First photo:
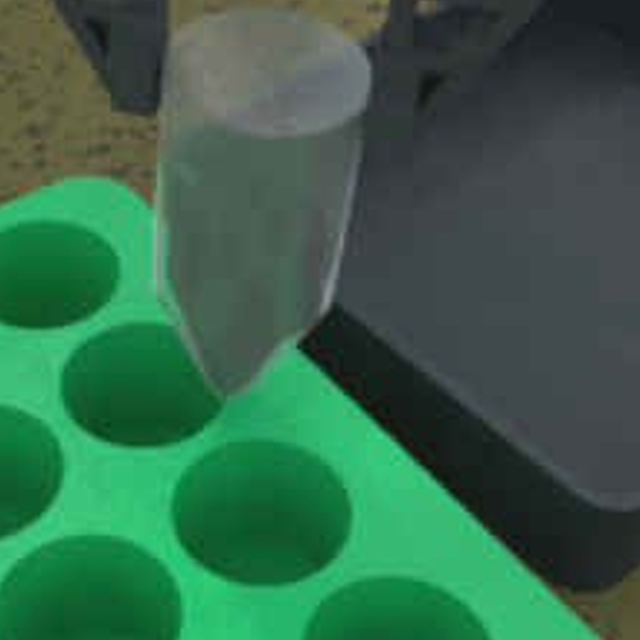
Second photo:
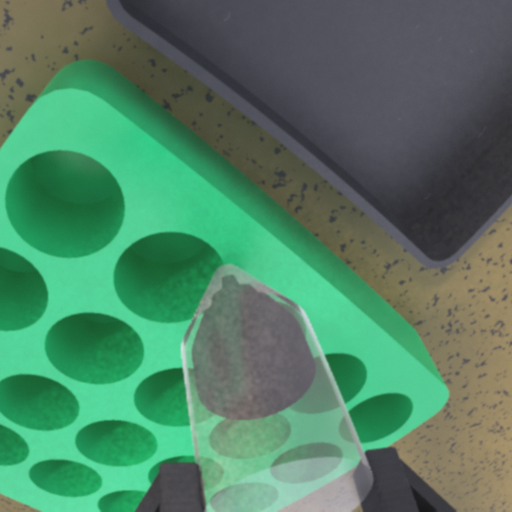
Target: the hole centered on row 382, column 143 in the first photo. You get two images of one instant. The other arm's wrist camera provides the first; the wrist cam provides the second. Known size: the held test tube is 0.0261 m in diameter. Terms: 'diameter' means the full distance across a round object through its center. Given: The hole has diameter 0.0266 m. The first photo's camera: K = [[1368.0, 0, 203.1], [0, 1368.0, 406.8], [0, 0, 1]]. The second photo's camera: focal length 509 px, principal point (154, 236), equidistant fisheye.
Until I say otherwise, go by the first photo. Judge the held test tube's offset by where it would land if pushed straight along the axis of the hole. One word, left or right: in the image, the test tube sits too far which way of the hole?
right
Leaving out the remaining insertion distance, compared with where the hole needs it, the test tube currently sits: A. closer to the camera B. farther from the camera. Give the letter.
A
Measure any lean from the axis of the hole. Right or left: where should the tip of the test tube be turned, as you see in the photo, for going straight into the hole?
right
